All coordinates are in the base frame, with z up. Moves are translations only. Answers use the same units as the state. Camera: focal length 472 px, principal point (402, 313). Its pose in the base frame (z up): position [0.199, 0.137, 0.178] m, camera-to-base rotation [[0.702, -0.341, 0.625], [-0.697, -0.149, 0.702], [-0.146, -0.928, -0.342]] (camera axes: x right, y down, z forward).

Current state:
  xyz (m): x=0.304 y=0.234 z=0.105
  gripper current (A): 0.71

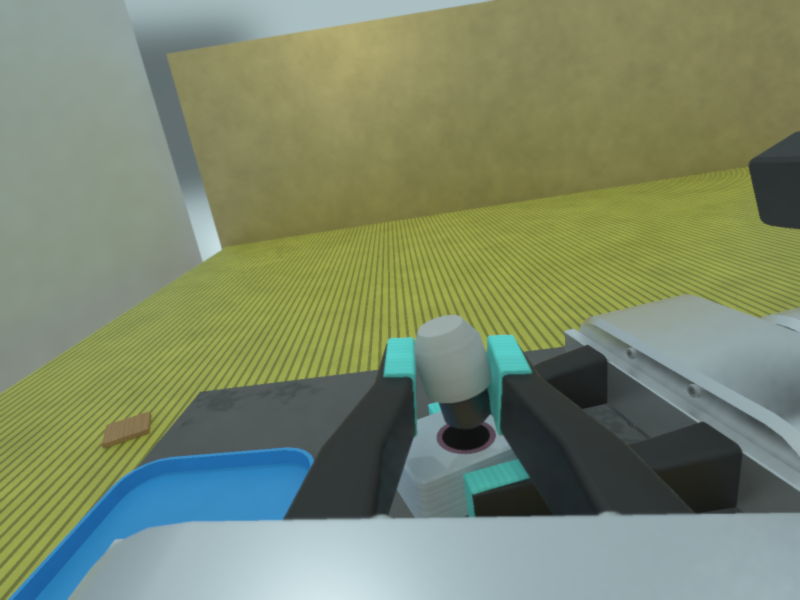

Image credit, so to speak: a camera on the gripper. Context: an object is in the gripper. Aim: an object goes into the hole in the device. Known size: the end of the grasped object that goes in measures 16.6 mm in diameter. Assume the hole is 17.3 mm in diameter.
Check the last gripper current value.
0.71 A
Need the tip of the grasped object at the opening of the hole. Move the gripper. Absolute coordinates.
x=0.309 y=0.241 z=0.092
